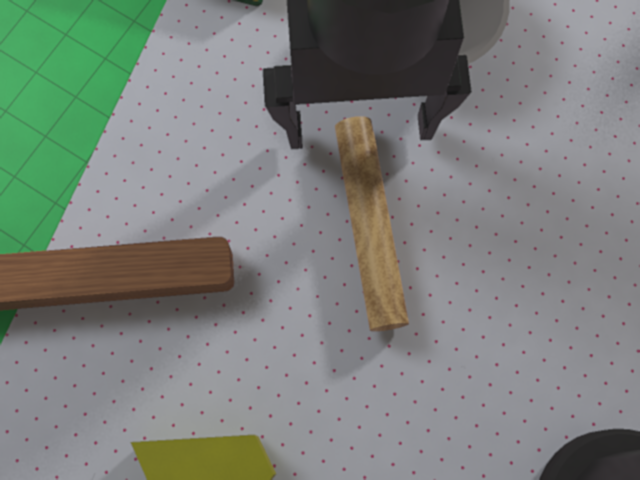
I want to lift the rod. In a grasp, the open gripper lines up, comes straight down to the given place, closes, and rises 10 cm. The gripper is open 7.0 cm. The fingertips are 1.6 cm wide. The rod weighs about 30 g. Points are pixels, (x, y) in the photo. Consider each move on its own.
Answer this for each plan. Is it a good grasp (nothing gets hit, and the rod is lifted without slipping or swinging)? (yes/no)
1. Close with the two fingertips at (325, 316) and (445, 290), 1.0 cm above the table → yes
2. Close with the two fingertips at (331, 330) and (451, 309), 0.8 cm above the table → yes
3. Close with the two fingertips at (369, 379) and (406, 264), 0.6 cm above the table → no
